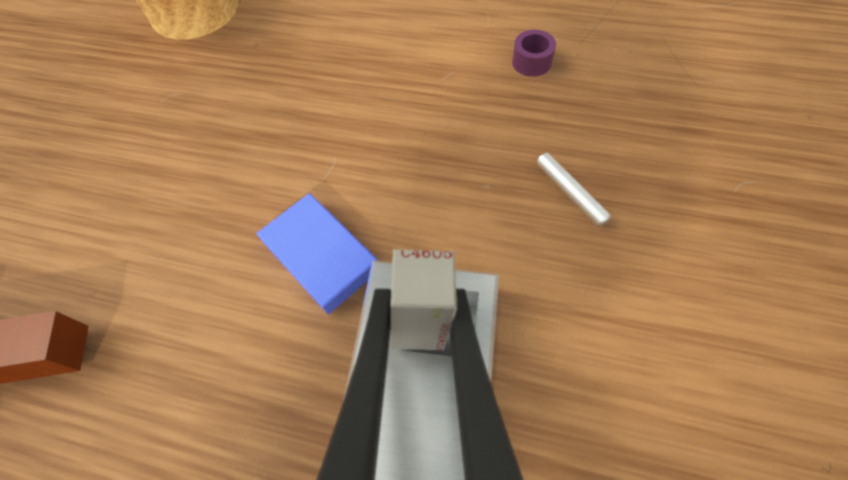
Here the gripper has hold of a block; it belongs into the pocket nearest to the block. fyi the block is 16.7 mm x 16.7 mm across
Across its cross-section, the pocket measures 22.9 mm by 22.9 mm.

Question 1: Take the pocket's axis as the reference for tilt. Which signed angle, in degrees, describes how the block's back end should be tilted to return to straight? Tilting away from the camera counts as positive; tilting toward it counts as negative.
-2.0°

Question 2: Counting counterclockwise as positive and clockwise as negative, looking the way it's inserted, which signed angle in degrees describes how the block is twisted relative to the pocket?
8.1°

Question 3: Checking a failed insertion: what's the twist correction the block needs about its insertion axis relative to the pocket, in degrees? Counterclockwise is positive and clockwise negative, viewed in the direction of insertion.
-8.1°

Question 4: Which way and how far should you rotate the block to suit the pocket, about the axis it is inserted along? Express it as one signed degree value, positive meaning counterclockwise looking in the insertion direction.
-8.1°

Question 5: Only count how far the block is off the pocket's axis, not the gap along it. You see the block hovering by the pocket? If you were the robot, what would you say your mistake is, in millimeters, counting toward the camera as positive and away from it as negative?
+1 mm

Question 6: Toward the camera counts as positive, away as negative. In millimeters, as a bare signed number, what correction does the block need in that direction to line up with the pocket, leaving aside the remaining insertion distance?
-1

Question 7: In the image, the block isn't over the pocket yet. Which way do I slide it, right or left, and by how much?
Right, 8 mm

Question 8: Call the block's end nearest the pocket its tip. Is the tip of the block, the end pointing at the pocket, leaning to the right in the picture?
No
